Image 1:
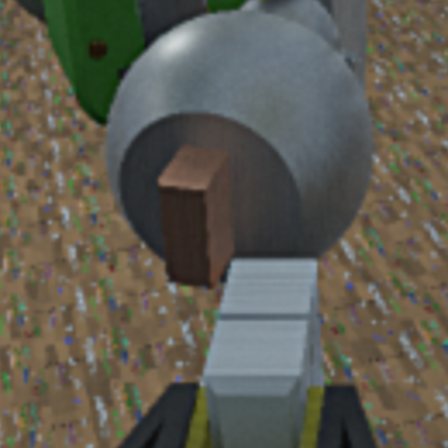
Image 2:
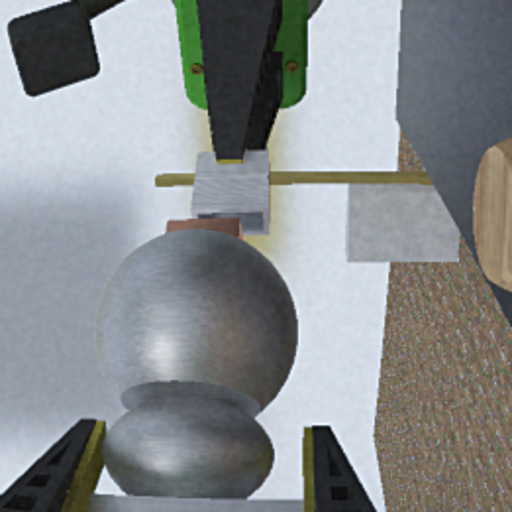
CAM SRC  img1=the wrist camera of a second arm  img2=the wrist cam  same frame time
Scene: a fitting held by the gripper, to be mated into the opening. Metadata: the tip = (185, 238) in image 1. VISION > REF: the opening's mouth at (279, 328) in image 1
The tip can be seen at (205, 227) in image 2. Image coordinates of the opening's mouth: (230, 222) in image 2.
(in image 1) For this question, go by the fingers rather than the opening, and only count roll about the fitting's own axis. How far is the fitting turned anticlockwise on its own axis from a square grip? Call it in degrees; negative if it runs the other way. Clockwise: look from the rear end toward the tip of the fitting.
3.2

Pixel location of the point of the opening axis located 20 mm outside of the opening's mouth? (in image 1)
(294, 245)

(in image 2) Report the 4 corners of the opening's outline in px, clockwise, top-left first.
(196, 213), (263, 211), (264, 231), (199, 233)

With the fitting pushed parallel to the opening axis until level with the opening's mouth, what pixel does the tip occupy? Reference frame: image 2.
(209, 182)

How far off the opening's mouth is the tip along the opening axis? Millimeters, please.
15.0 mm

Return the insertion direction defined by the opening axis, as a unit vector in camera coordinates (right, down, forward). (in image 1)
[0.00, 0.43, -0.90]

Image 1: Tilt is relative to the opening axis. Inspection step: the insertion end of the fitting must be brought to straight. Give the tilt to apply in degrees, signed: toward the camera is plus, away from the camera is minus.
4.4°

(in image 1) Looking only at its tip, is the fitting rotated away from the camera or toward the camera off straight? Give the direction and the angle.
Away from the camera, 4.4°

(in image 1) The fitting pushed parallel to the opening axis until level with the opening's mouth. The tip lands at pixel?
(164, 299)

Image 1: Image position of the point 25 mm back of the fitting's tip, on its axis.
(238, 151)

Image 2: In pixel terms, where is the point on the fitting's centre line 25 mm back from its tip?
(196, 327)

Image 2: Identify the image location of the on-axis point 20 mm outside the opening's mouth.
(227, 283)

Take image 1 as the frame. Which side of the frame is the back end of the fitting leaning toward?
Right

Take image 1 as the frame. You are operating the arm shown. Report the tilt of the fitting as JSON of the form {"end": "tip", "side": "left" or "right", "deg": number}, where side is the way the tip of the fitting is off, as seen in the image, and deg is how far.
{"end": "tip", "side": "left", "deg": 8.0}

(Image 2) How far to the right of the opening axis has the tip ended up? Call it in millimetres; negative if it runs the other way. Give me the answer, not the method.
-5.9
